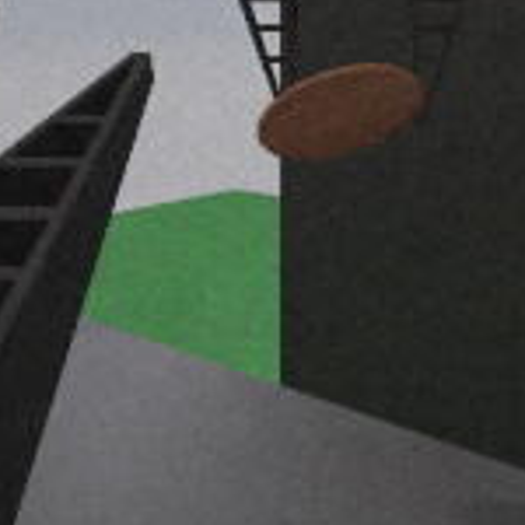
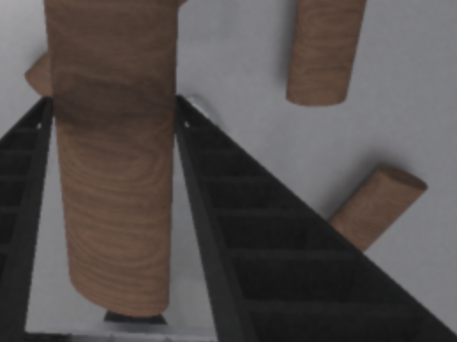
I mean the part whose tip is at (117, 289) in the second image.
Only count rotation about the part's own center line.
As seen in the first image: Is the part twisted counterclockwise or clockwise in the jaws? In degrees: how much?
17 deg counterclockwise

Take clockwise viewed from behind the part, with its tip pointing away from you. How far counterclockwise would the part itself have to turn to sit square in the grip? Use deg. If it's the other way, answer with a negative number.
+17

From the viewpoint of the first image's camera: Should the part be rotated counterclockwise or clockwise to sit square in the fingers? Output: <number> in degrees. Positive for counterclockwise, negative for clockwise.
-17
